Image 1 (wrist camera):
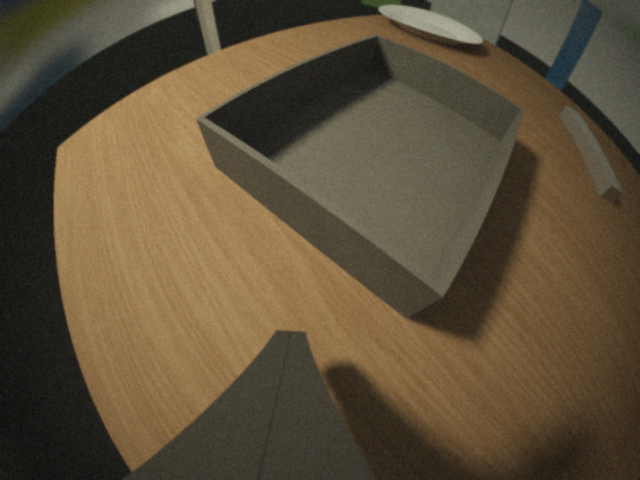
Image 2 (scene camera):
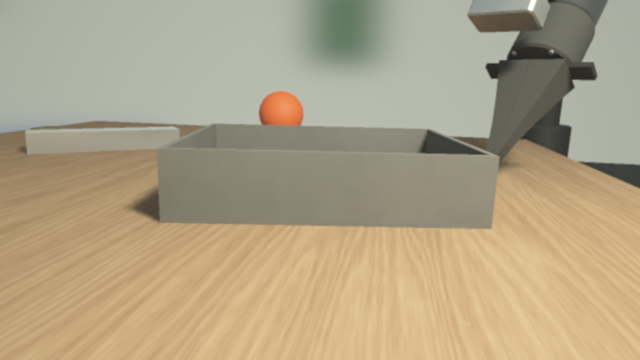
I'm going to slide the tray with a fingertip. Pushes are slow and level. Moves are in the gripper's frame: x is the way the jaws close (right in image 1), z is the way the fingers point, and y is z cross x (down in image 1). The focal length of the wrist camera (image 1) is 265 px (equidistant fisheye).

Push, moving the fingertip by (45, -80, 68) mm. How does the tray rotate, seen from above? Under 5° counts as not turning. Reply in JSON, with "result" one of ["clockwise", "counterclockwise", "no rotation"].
{"result": "no rotation"}
